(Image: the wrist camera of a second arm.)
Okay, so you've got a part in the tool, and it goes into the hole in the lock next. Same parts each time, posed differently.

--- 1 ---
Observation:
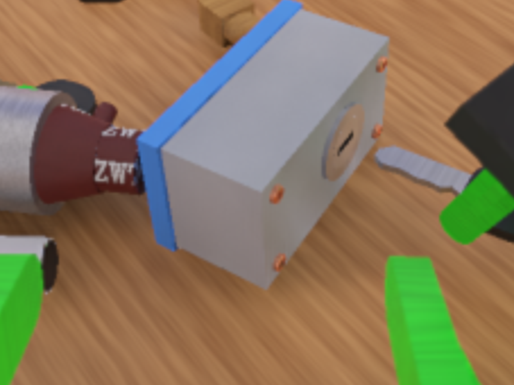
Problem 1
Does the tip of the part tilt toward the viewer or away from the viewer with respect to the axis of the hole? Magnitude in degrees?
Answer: 0°
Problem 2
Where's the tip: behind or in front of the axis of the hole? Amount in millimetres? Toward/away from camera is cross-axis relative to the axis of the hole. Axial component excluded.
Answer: 0.0 mm
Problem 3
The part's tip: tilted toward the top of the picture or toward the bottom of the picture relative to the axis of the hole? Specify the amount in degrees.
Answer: 0°
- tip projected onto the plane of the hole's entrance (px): [345, 143]
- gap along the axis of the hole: 9.3 mm

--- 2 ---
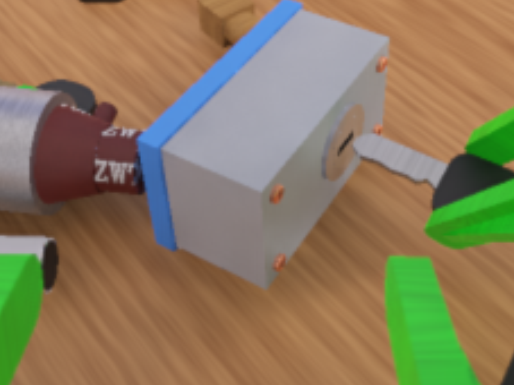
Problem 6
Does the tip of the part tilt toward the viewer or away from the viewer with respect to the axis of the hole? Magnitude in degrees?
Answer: toward, 2°
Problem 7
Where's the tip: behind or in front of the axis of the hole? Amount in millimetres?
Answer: in front, 2.0 mm
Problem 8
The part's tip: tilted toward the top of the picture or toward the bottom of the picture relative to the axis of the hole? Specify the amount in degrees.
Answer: up, 2°
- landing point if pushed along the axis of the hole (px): [344, 139]
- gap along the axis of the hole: 3.1 mm

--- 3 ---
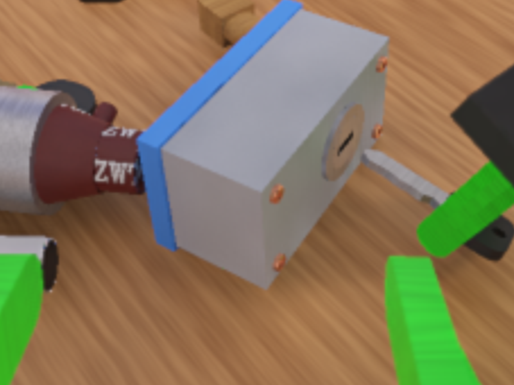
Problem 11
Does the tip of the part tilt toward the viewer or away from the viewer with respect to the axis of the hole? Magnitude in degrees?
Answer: toward, 8°
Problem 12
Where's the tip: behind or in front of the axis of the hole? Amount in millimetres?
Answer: behind, 1.1 mm
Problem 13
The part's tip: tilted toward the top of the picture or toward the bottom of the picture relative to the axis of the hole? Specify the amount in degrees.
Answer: up, 11°
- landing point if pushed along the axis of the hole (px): [345, 147]
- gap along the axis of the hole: 5.3 mm

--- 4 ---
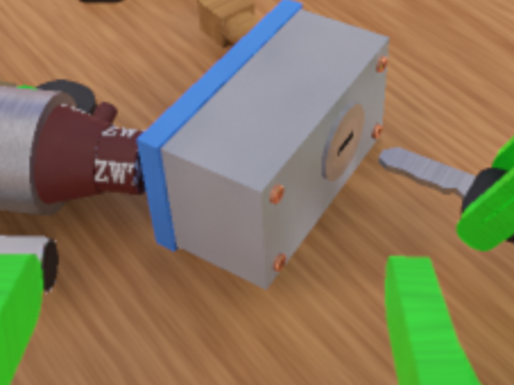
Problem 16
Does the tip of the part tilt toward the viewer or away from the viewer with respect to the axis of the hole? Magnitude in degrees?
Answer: 0°
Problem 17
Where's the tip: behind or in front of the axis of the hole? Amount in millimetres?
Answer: 0.0 mm
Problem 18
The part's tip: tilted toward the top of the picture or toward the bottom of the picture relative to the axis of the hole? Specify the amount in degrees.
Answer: 0°
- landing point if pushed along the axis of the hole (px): [345, 142]
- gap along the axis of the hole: 10.5 mm

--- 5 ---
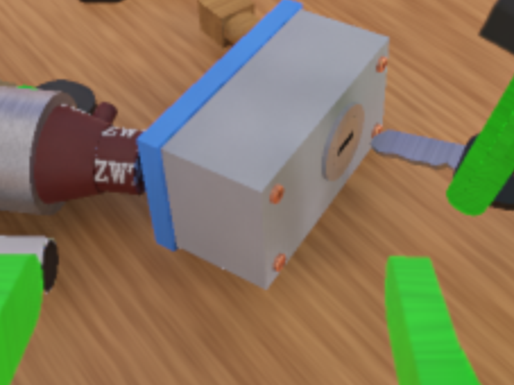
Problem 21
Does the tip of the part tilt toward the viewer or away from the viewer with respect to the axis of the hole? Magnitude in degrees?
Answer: away, 8°
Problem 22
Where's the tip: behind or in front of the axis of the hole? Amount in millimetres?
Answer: behind, 1.1 mm
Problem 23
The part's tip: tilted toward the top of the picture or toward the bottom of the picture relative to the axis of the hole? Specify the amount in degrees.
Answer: down, 8°
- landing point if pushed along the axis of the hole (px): [350, 133]
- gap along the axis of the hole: 6.8 mm

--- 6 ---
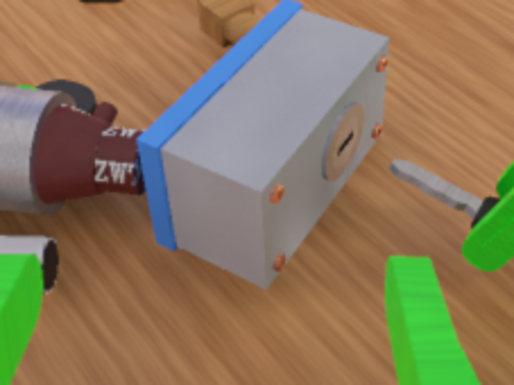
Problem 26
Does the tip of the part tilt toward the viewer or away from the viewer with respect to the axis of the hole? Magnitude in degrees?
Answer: toward, 8°
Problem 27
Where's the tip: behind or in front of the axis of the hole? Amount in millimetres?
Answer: in front, 0.9 mm
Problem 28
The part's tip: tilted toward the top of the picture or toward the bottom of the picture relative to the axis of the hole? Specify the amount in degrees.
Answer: up, 7°
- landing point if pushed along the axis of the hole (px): [343, 145]
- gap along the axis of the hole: 14.2 mm
